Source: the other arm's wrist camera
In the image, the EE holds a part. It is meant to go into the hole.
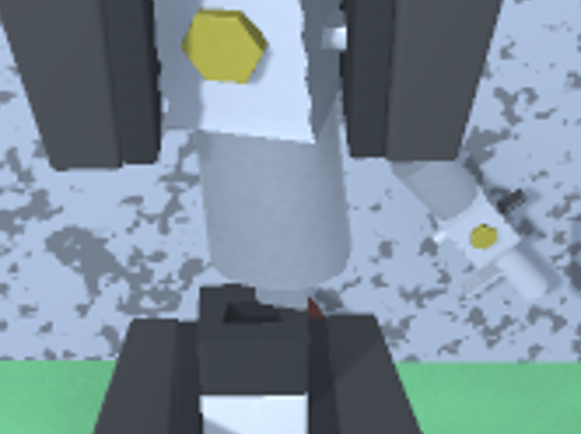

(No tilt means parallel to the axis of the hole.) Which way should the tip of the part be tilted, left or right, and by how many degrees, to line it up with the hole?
Left, 5 degrees

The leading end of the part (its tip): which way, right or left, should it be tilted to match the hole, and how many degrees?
Left, 5°

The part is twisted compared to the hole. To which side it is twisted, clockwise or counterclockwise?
Clockwise

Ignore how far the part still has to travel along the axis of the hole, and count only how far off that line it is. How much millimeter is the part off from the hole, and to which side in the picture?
3 mm to the right

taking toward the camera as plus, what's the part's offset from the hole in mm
+2 mm

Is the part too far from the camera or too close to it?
Too close to the camera, by 2 mm.
